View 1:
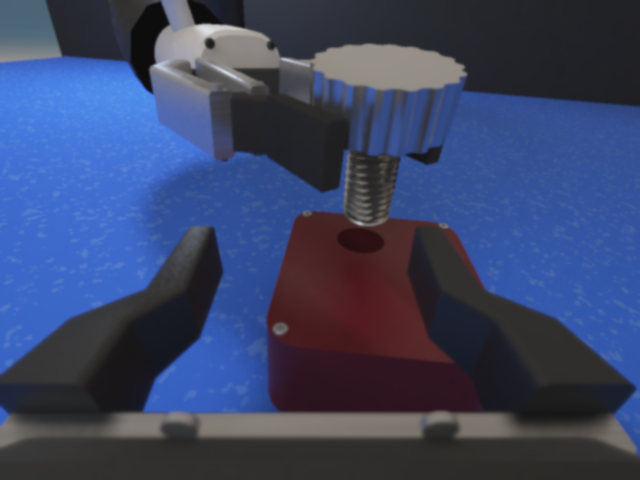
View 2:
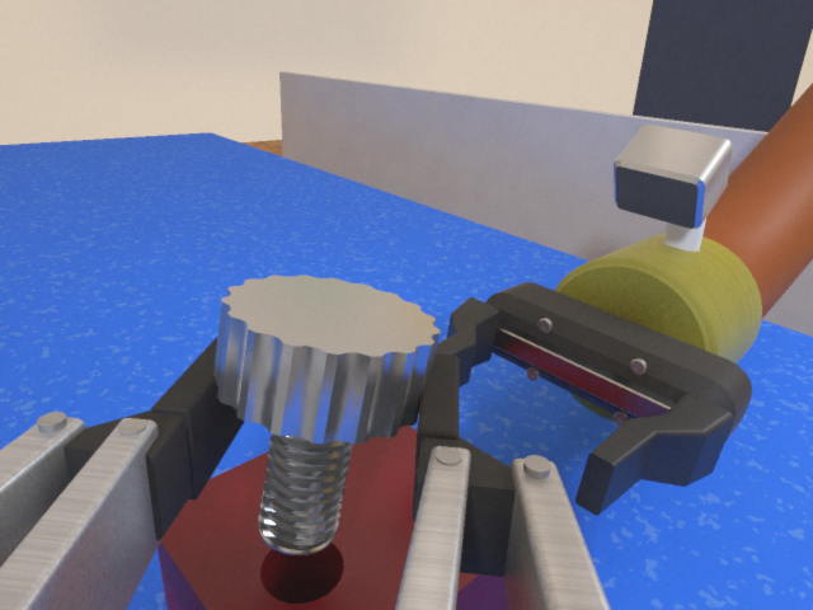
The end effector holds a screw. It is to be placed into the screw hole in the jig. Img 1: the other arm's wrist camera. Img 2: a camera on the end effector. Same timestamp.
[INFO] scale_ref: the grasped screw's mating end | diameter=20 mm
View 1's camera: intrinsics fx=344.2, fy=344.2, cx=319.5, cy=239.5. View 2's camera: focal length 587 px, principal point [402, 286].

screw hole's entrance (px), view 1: [360, 239]
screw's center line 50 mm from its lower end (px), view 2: [328, 346]
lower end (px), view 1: [365, 213]
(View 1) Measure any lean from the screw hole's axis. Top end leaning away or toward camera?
toward
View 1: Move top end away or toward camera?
away
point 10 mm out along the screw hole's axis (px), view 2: [301, 538]
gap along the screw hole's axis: 13 mm
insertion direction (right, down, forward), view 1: [-0.06, 0.85, 0.53]
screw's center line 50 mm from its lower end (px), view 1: [382, 93]
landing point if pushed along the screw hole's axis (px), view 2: [298, 567]
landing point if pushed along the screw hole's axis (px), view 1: [362, 239]
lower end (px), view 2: [297, 528]
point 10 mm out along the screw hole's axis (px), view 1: [363, 220]
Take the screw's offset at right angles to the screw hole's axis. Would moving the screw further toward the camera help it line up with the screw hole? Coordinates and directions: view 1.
Yes
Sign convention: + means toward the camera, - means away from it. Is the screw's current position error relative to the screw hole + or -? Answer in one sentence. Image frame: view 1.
The error is -.
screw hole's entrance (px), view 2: [302, 567]
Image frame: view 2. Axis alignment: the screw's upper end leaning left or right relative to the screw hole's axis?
right
